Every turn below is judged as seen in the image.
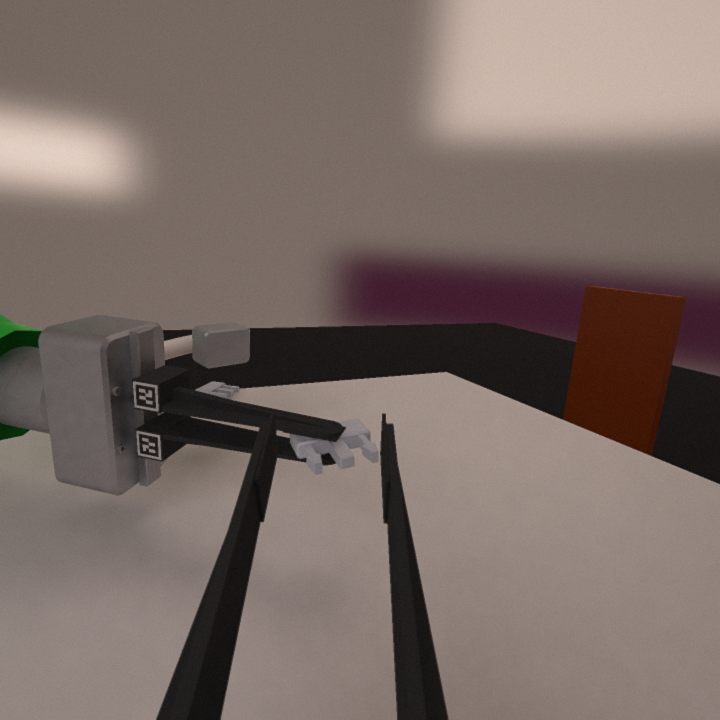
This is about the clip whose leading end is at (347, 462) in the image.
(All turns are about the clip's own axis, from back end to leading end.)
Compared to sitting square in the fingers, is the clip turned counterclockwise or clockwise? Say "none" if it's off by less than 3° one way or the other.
counterclockwise
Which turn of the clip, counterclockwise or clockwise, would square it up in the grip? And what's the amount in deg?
4.9° clockwise
